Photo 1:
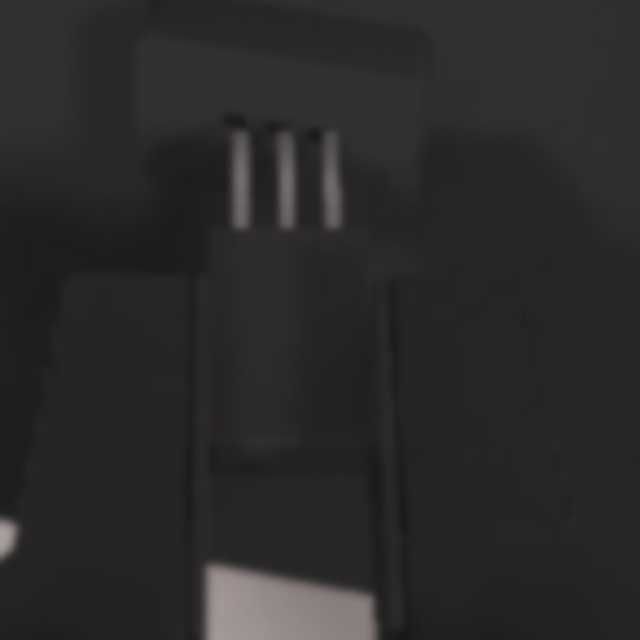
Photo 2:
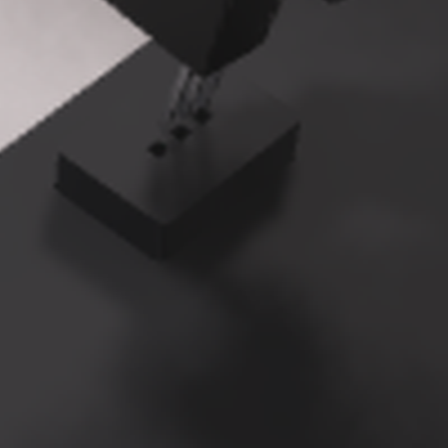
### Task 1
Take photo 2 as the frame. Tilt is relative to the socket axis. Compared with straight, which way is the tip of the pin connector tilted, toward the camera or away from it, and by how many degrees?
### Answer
Toward the camera, 6.3°

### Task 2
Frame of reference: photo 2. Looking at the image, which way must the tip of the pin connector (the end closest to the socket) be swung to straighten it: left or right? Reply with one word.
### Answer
right

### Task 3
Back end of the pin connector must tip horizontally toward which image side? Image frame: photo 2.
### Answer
Left

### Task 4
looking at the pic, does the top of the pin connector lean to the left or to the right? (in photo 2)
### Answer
right

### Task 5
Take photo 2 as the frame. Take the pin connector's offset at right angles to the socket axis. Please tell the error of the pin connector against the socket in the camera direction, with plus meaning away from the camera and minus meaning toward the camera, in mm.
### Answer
+1.0 mm
